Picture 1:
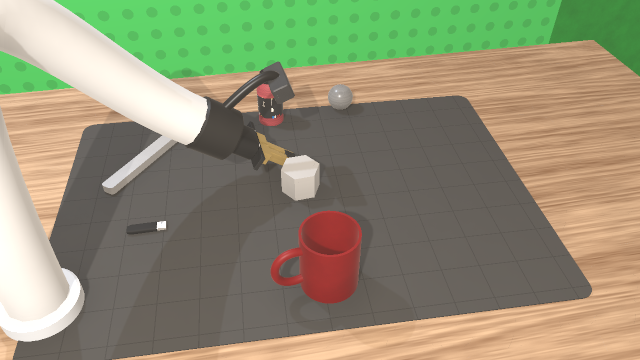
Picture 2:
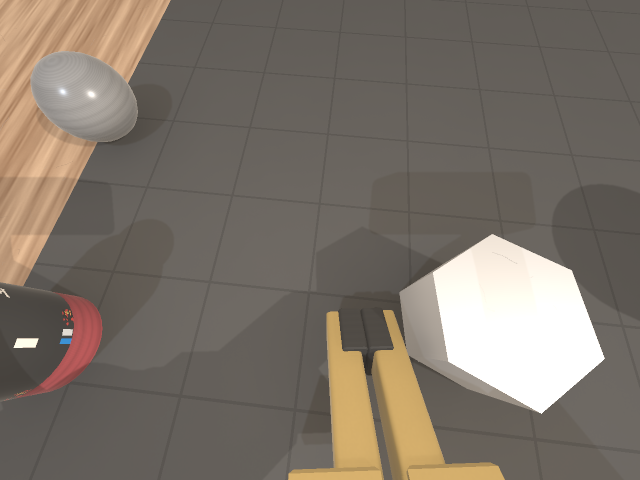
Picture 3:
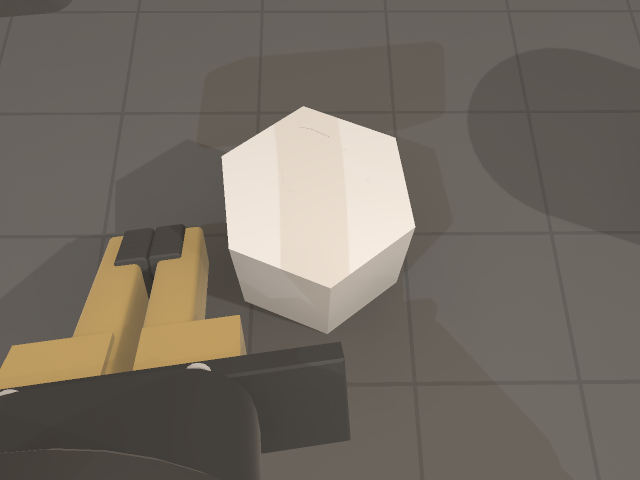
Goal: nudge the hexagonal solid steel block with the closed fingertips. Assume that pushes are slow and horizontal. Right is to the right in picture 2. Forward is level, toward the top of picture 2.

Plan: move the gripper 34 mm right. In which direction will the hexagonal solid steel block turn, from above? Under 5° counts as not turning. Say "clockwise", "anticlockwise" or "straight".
straight

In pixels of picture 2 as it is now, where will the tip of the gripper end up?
(441, 320)

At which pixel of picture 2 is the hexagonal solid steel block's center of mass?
(478, 317)

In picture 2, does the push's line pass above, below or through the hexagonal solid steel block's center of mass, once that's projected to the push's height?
Through it

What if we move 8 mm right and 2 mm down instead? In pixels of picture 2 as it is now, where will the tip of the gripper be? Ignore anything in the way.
(376, 322)

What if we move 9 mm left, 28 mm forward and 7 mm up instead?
(337, 252)

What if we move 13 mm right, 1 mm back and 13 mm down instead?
(384, 325)
